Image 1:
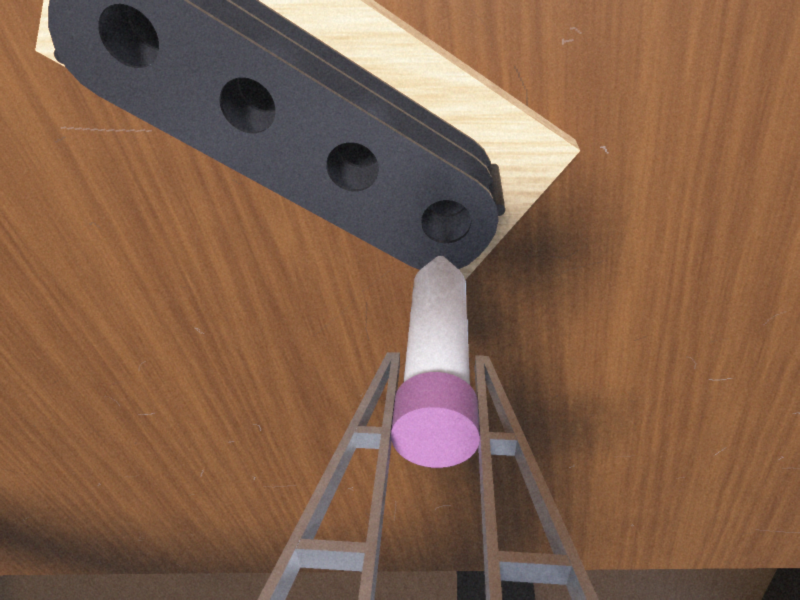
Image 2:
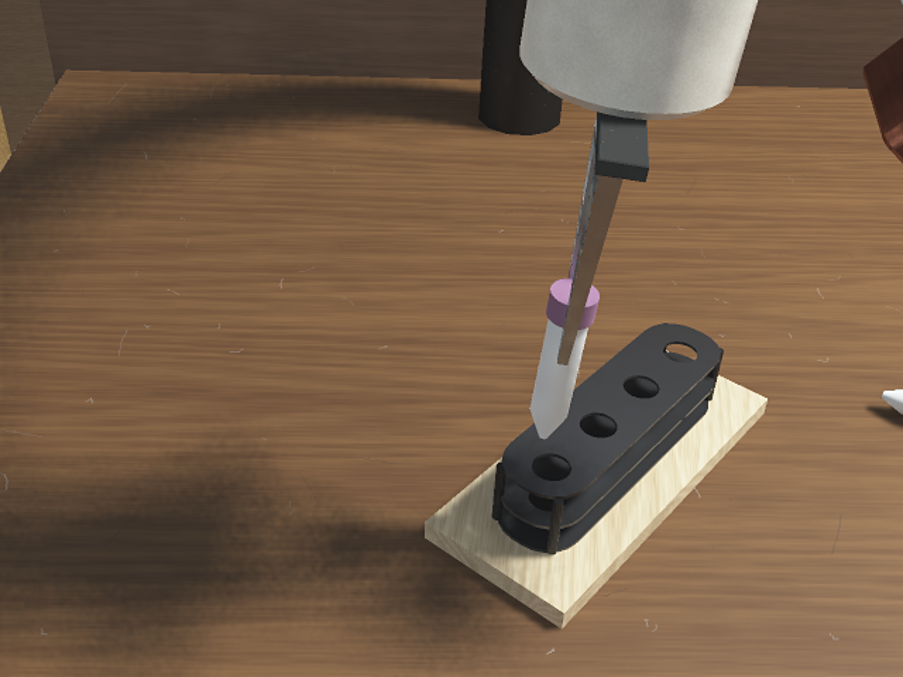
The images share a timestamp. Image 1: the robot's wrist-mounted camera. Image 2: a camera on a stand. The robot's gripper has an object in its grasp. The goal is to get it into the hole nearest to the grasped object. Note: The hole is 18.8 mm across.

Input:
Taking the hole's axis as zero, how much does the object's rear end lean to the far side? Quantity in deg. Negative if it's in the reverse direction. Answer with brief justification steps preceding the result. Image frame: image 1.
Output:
If it were straight, the object would be seen about 35° from end-on
It's seen about 31° from end-on
Its rear end leans 35 - 31 = 4° to the near side, so its tip points to the far side
So: -4
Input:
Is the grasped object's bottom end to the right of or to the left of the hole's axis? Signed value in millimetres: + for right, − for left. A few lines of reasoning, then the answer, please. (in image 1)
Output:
Tip at (440, 261), hole at (446, 222)
Gap along the axis ≈ 17.5 mm
Pushed straight in, it lands at (441, 234)
Its miss has a component of 4.9 px left
Scale that way ≈ 2.65 px/mm
Offset = 4.9 / 2.65 = 1.8 mm
So: -1.8
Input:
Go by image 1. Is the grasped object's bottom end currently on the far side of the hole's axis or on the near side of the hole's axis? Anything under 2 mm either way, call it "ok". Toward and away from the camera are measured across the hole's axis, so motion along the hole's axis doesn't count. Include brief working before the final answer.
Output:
Image 1: tip at (440, 261), hole at (446, 222)
Image 2: tip at (543, 435), hole at (551, 467)
Let g be the gap along the axis, d the offset away from image 1's camera, and s the offset to the right in image 1
s ≈ -1.8 mm
In image 1 it looks 13.7 mm out along the axis: 0.51 g + 0.86 d + 0.01 s = 13.7
In image 2 it looks 13.8 mm out along the axis: 0.73 g - 0.04 d - 0.69 s = 13.8
Solving: g = 17.5 mm, d = 5.6 mm
So: far side
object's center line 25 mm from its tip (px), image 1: (439, 301)
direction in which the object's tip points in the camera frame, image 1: [0.08, -0.57, 0.82]
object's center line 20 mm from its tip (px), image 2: (550, 403)
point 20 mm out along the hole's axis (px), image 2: (555, 435)
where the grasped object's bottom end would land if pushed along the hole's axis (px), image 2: (540, 463)
